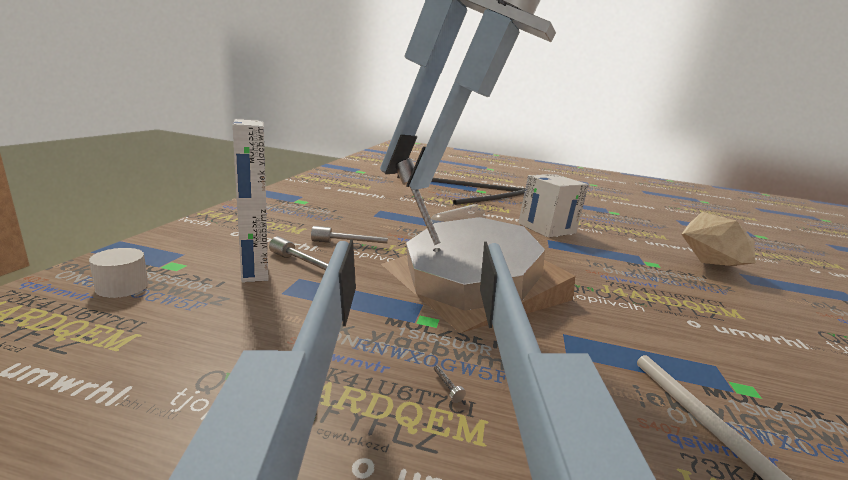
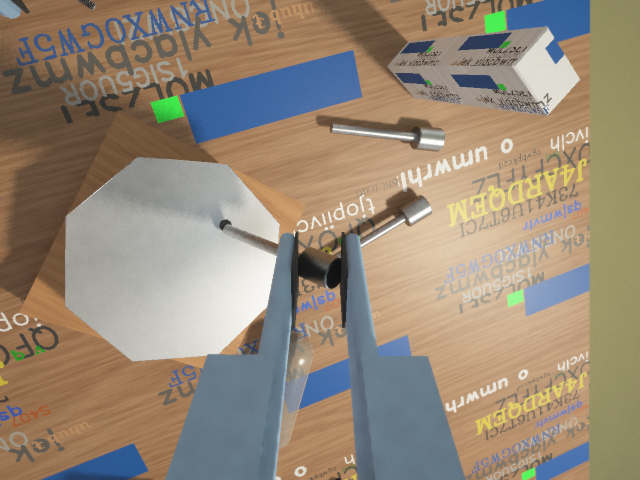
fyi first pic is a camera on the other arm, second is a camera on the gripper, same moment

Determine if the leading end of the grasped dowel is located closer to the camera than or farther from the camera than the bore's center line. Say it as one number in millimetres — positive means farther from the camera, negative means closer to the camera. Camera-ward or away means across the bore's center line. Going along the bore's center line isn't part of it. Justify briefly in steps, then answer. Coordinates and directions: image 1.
Image 1: leading end at [437, 244], bore at [436, 249]
Image 2: leading end at [227, 229], bore at [225, 225]
Let g be the gap along the axis, d the offset away from image 1's camera, and s the offset to the right in image 1
s ≈ 0.6 mm
In image 1 it looks 3.8 mm out along the axis: 0.88 g + 0.48 d = 3.8
In image 2 it looks 1.6 mm out along the axis: 0.22 g + 0.9 d - 0.37 s = 1.6
Solving: g = 3.7 mm, d = 1.1 mm
Answer: +1.1

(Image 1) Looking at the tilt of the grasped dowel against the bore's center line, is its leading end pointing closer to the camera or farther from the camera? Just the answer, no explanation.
closer

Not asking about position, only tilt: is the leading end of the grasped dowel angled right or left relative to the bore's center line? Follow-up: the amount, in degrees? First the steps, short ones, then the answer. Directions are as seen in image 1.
Leading end at [437, 244]
50 mm back along its center line: [408, 174]
If it were straight, that would be at [433, 171]
The difference has a component of 26.5 px left
At about 1.57 px/mm, that's 26.5 / 1.57 = 16.9 mm
Its tail end leans asin(16.9 / 50) = 20° that way, so its leading end points right
Answer: 20° right
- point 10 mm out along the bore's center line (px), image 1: [436, 236]
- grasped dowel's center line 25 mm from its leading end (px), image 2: [268, 246]
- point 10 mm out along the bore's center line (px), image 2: [229, 228]
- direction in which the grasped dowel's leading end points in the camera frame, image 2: [-0.78, -0.28, 0.55]
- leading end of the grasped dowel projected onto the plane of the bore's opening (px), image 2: [225, 228]
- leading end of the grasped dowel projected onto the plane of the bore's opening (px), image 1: [437, 249]
